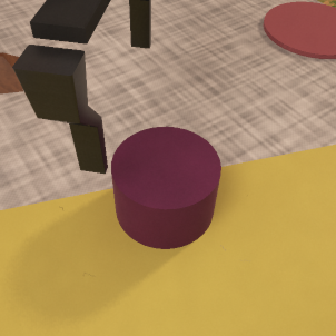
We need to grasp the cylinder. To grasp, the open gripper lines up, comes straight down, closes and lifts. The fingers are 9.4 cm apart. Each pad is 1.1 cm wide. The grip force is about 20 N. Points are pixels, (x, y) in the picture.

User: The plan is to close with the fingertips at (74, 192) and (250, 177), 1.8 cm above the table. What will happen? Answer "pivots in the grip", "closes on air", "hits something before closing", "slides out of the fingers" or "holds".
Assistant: holds
